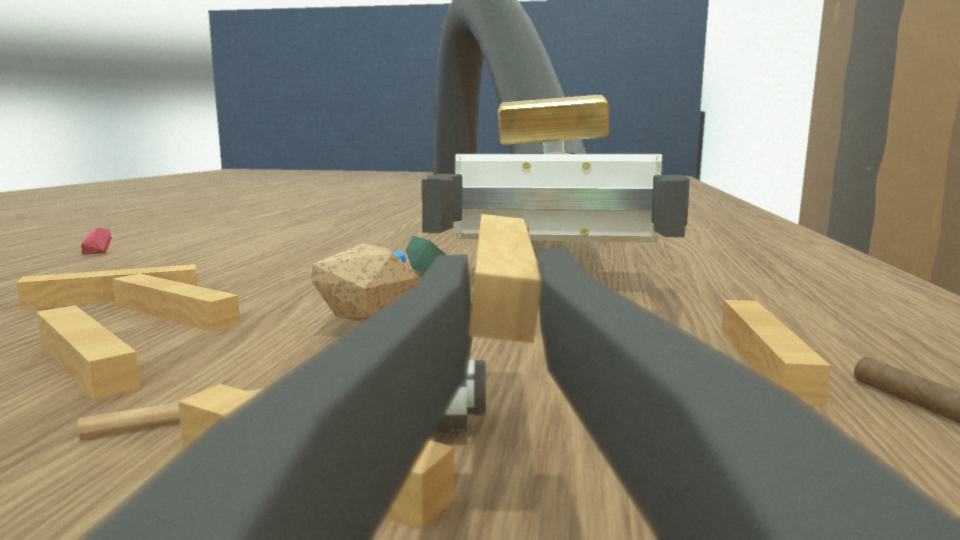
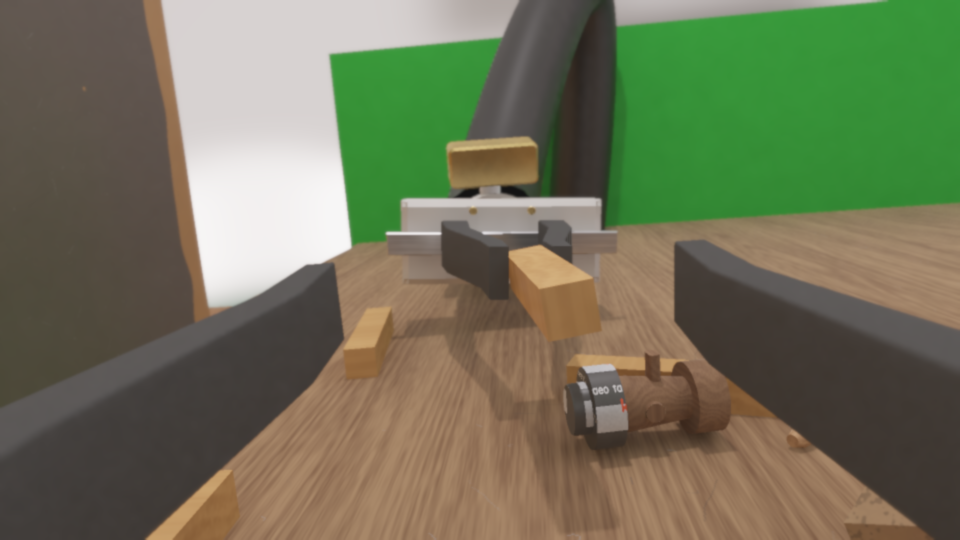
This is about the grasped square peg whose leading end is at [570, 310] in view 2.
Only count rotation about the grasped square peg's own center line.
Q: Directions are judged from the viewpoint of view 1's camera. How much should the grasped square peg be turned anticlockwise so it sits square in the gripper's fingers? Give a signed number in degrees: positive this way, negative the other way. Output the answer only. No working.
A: 10

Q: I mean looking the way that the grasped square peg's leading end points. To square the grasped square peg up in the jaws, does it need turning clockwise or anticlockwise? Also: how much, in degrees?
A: Anticlockwise, 10 degrees

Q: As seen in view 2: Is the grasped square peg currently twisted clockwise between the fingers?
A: No

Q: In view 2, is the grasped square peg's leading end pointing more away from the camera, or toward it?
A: Toward

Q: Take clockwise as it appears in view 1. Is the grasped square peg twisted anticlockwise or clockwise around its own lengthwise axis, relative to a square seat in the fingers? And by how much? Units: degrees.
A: Clockwise, 10 degrees
